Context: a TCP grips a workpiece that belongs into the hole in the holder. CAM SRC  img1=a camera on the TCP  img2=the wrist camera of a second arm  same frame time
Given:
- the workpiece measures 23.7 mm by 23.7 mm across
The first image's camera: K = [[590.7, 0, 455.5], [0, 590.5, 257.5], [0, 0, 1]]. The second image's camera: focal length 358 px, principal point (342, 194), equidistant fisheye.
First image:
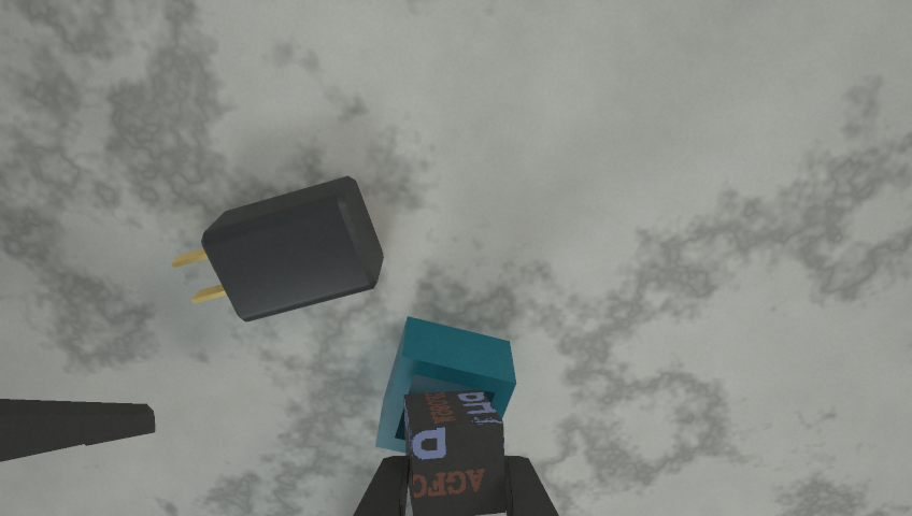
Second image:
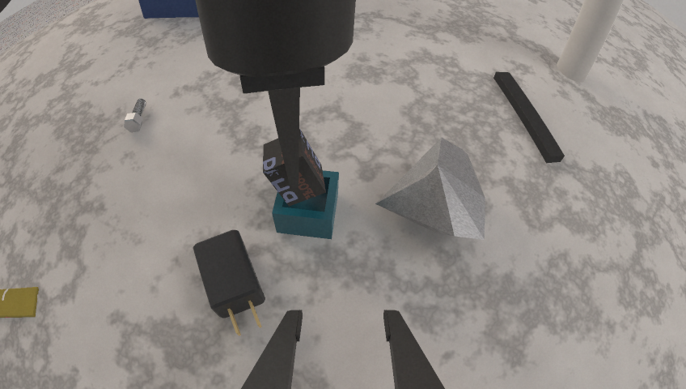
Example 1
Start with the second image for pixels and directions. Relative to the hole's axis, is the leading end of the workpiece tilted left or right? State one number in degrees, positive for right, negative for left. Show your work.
Leading end at (305, 185)
10 mm back along its center line: (298, 174)
If it were straight, that would be at (304, 174)
The difference has a component of 6.4 px left
At about 1.71 px/mm, that's 6.4 / 1.71 = 3.7 mm
Its tail end leans asin(3.7 / 10) = 22° that way, so its leading end points right
Final answer: 22
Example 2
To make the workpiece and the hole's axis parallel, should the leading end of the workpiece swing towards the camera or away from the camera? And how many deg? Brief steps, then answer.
Leading end at (305, 185)
10 mm back along its center line: (298, 174)
If it were straight, that would be at (304, 174)
The difference has a component of 1.7 px away from the camera
At about 1.35 px/mm, that's 1.7 / 1.35 = 1.3 mm
Its tail end leans asin(1.3 / 10) = 7° that way, so its leading end points towards the camera
Final answer: away, 7 degrees
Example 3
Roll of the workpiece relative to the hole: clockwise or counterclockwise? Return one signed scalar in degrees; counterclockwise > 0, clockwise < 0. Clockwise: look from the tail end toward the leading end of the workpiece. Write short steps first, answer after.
Across its leading end, its midline runs from (288, 191) to (323, 178)
Matched to the hole, that would run from (288, 187) to (323, 182)
So it's rolled about 16° counterclockwise
Final answer: 16
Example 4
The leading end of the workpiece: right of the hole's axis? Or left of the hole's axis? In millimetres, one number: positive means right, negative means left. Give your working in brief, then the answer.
Leading end at (305, 185), hole at (306, 191)
Gap along the axis ≈ 7.0 mm
Pushed straight in, it lands at (306, 191)
Its miss has a component of 0.4 px left
Scale that way ≈ 1.61 px/mm
Offset = 0.4 / 1.61 = 0.2 mm
Final answer: -0.2
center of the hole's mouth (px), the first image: (443, 415)
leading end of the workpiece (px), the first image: (443, 430)
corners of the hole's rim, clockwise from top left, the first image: (414, 374), (495, 392), (471, 454), (394, 437)
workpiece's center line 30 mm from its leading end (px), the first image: (458, 469)
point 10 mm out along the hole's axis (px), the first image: (443, 437)
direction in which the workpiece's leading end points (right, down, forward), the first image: [-0.15, -0.05, 0.99]
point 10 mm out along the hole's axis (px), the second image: (305, 182)
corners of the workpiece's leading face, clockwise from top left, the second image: (287, 178), (321, 164), (325, 192), (289, 206)
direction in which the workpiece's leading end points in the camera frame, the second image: [0.35, 0.60, 0.72]
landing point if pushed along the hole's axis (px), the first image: (444, 415)
